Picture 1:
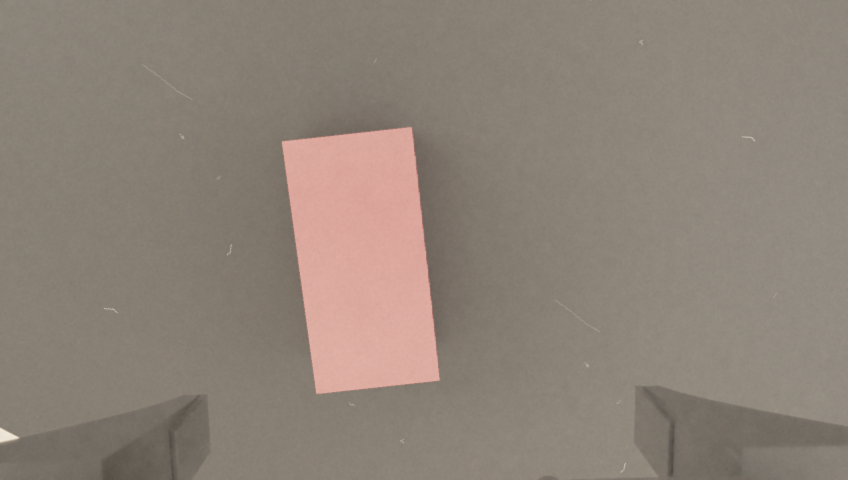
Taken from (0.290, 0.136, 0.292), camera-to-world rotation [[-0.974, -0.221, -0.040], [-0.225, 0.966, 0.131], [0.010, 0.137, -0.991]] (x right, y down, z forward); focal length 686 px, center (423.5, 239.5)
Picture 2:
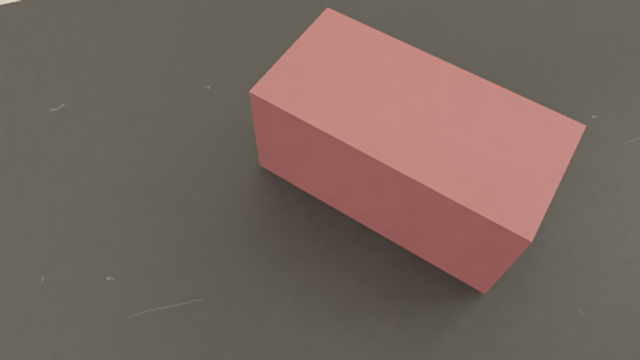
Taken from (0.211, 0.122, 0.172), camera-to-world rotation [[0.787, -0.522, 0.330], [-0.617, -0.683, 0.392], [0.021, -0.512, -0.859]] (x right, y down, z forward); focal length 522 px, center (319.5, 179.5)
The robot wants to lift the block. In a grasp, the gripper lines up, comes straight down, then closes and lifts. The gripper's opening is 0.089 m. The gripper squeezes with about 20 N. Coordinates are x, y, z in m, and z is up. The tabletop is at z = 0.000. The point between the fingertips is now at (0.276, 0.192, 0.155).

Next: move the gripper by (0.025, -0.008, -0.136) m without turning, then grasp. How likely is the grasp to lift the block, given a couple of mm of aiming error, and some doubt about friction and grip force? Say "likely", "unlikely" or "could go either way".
likely

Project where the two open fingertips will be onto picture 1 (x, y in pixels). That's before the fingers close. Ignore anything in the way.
(253, 255) and (474, 251)

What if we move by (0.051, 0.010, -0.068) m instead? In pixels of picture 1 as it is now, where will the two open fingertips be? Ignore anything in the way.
(107, 329) and (397, 324)

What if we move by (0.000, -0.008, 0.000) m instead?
(217, 384) and (644, 376)

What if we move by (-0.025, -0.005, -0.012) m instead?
(339, 405) and (731, 398)

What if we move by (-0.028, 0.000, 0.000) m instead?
(341, 450) and (762, 442)
